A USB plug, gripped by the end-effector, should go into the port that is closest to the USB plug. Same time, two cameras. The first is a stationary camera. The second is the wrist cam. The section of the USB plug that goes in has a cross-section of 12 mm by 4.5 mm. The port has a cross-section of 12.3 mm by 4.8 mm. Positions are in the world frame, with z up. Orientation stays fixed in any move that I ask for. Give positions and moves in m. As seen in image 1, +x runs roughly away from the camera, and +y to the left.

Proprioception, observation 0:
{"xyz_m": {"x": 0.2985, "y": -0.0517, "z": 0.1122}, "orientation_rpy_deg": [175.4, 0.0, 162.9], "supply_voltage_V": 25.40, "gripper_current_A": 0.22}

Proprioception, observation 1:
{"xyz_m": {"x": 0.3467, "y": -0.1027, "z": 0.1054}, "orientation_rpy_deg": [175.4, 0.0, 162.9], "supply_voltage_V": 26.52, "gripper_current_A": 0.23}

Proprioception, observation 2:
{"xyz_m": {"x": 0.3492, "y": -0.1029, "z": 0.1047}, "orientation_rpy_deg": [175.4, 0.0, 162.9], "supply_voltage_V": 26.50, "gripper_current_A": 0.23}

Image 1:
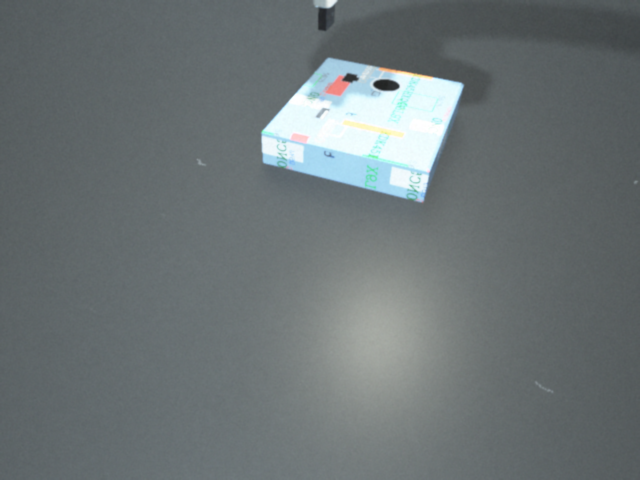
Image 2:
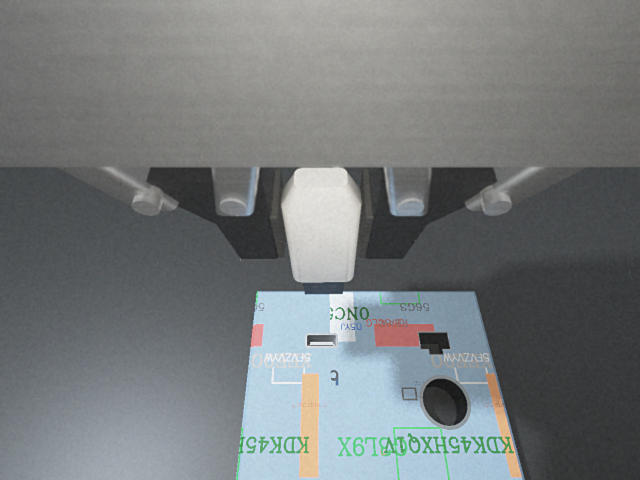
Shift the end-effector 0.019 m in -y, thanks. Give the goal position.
{"x": 0.3492, "y": -0.1219, "z": 0.1047}

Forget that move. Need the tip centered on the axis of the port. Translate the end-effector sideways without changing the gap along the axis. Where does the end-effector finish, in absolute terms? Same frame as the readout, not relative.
{"x": 0.3485, "y": -0.1028, "z": 0.1047}
